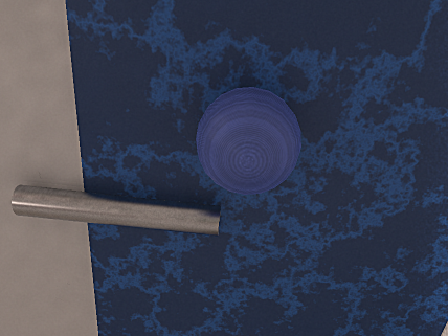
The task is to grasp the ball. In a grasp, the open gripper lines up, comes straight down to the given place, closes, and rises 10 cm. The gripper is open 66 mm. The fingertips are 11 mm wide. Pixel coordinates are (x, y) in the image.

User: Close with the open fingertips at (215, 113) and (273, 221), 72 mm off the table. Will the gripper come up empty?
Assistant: Yes
